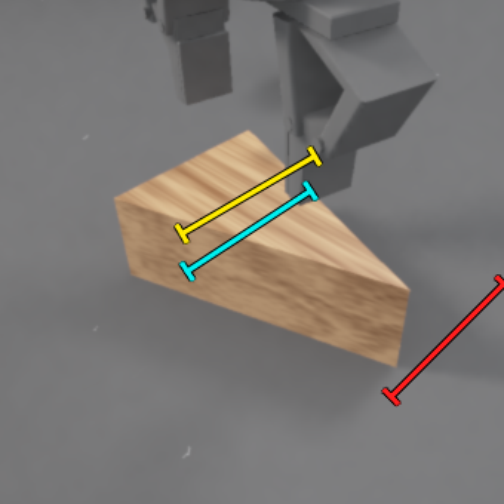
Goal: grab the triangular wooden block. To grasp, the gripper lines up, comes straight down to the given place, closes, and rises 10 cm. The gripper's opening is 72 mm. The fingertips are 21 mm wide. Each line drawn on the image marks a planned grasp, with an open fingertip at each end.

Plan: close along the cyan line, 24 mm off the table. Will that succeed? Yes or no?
Yes
